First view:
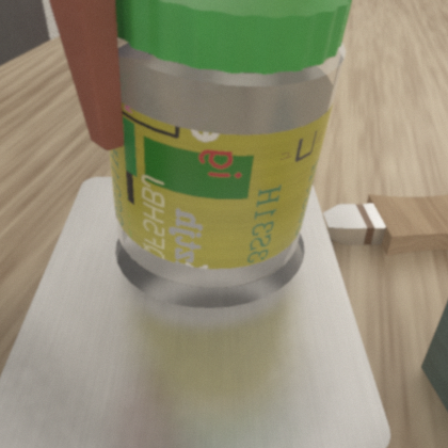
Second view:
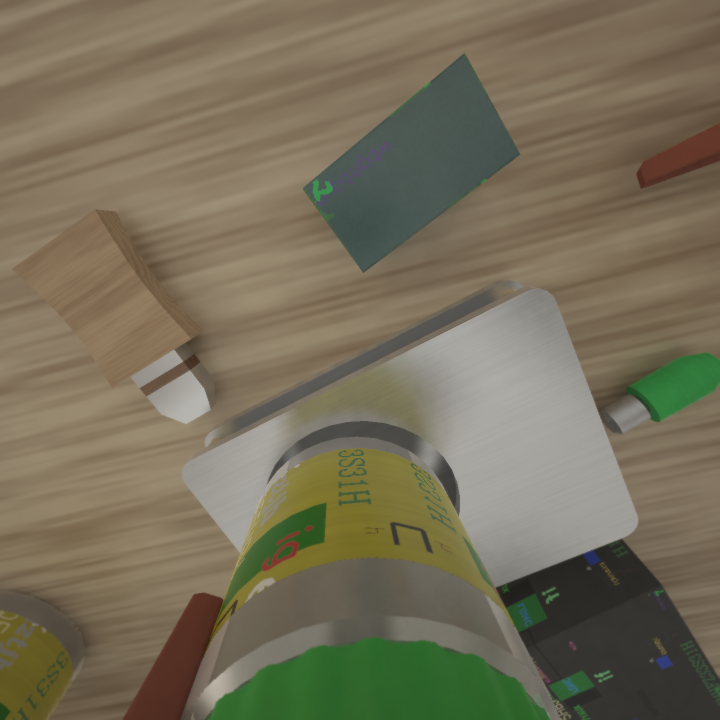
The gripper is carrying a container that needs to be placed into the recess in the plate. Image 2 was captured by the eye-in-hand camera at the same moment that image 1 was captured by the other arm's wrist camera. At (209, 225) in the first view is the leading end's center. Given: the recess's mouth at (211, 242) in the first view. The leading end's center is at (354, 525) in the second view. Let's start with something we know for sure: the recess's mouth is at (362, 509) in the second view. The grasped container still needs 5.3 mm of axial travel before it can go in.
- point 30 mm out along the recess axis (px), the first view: (210, 168)
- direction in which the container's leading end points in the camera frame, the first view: [-0.12, 0.72, 0.69]
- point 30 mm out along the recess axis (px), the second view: (362, 583)
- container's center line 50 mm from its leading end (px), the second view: (363, 673)
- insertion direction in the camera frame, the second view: [0.00, -0.31, 0.95]
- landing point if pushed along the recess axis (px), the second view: (354, 514)
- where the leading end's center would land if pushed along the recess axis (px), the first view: (209, 236)
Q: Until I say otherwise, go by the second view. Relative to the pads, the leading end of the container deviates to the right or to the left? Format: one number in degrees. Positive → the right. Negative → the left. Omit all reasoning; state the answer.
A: -0.2
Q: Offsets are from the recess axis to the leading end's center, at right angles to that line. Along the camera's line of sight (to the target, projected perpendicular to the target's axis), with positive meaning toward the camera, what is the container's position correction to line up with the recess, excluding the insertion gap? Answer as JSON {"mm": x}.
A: {"mm": 2}
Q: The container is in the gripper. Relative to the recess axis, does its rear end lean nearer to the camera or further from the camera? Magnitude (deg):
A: nearer, 6.5 degrees
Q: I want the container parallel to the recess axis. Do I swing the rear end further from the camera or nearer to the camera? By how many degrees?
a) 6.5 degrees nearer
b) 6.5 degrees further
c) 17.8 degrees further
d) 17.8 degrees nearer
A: b
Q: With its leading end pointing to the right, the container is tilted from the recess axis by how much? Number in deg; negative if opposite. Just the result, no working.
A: -3.0
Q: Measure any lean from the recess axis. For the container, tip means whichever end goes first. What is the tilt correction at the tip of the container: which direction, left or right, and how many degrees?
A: Right, 3.0°
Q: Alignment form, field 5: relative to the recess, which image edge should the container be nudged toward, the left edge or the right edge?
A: Right edge
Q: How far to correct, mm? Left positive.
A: -3 mm
